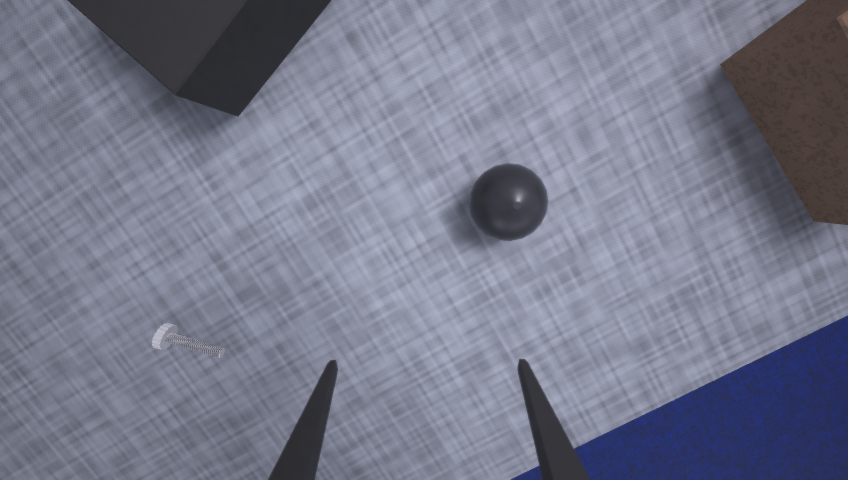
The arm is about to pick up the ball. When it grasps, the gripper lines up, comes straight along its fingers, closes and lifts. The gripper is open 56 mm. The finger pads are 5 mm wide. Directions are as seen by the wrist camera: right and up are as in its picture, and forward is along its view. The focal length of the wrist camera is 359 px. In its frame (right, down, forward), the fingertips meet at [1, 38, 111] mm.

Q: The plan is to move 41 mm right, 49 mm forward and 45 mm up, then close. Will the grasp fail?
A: Yes.

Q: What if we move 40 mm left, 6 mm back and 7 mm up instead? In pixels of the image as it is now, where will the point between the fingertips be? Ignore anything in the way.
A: [292, 346]

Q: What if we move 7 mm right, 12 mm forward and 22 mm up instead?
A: [447, 287]

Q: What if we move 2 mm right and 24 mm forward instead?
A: [432, 342]

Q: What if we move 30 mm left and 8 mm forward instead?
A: [335, 355]

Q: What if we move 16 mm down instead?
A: [427, 414]

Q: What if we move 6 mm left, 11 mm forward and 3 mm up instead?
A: [409, 343]

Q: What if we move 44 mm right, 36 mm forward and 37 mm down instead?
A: [534, 423]

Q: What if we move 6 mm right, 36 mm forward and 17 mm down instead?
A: [442, 375]
